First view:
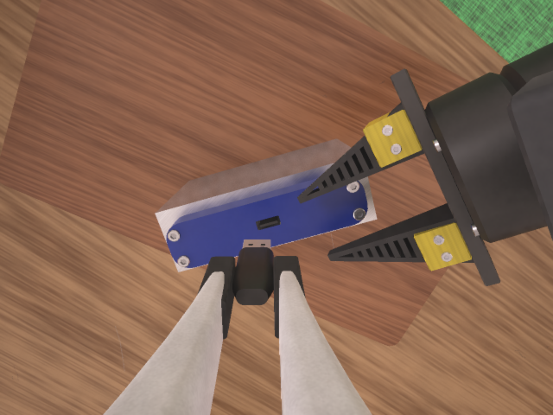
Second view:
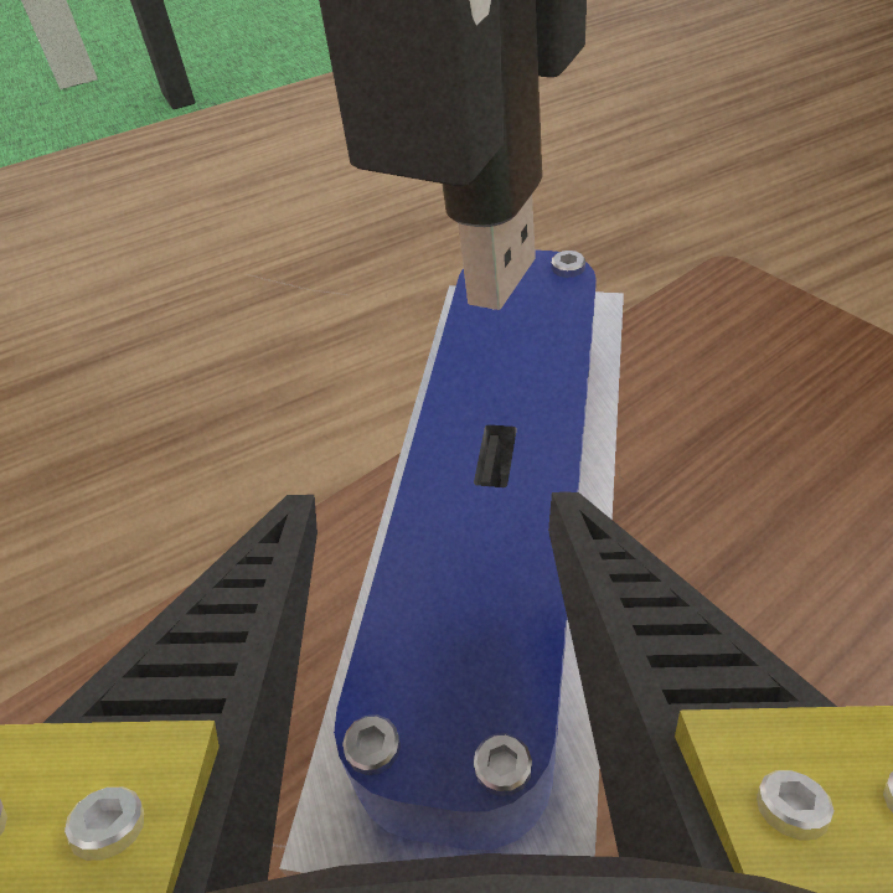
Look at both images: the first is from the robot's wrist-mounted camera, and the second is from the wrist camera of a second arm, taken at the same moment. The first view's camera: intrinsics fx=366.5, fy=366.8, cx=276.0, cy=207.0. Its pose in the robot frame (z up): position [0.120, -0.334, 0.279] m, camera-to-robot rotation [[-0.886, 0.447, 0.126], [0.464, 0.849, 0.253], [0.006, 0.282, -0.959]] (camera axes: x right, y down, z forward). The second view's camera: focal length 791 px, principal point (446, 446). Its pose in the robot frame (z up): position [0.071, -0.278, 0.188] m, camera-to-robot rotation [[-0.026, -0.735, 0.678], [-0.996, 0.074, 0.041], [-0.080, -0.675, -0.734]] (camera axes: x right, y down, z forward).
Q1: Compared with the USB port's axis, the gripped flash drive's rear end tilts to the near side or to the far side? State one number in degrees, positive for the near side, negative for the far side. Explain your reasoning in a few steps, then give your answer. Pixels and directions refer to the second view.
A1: If it were straight, the gripped flash drive would be seen about 54° from end-on
It's seen about 56° from end-on
Its rear end leans 56 - 54 = 2° to the far side, so its tip points to the near side
Answer: -2
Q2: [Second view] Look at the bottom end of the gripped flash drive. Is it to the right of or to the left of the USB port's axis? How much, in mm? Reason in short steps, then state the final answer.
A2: Tip at (502, 281), USB port at (495, 455)
Gap along the axis ≈ 29.1 mm
Pushed straight in, it lands at (507, 436)
Its miss has a component of 12.9 px right
Scale that way ≈ 6.5 px/mm
Offset = 12.9 / 6.5 = 2.0 mm
Answer: 2.0 mm right
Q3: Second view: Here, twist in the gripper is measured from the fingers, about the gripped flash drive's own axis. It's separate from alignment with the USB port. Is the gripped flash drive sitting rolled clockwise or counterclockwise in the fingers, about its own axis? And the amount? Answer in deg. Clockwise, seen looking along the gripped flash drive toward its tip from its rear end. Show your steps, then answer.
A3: Across its tip, its midline runs from (486, 278) to (518, 284)
Square in the fingers, that would run from (486, 278) to (518, 284)
So it's rolled about 0°
Answer: 0 deg
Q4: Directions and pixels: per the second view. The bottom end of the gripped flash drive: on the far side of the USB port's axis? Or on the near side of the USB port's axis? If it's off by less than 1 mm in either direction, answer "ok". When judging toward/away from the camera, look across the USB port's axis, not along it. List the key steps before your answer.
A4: The second view: tip at (502, 281), USB port at (495, 455)
The first view: tip at (257, 243), USB port at (268, 222)
Let g be the gap along the axis, d the offset away from the second view's camera, and s the offset to the right in the second view
s ≈ 2.0 mm
In the second view it looks 22.3 mm out along the axis: 0.67 g + 0.74 d - 0.01 s = 22.3
In the first view it looks -4.3 mm across the axis (right is positive): -0.88 d - 0.47 s = -4.3
Solving: g = 29.1 mm, d = 3.8 mm
Answer: Far side
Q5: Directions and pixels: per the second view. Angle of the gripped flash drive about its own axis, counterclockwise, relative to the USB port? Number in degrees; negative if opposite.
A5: -16
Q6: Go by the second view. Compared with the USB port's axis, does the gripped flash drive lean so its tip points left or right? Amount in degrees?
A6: 3 deg right
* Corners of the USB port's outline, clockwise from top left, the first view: (255, 221), (278, 215), (281, 224), (258, 230)
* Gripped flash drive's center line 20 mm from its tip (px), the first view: (255, 265)
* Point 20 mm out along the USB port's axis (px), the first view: (267, 236)
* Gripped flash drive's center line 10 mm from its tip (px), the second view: (496, 211)
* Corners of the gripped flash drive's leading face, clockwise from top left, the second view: (504, 253), (536, 258), (500, 311), (467, 305)
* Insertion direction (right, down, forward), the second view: [0.08, 0.67, 0.73]
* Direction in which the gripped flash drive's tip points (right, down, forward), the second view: [0.12, 0.69, 0.71]
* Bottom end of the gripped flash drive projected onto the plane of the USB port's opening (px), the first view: (259, 222)
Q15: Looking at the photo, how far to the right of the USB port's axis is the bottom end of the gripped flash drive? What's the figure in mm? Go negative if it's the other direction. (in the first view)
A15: -4.3
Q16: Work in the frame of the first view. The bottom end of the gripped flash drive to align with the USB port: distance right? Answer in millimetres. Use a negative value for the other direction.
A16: 4.3
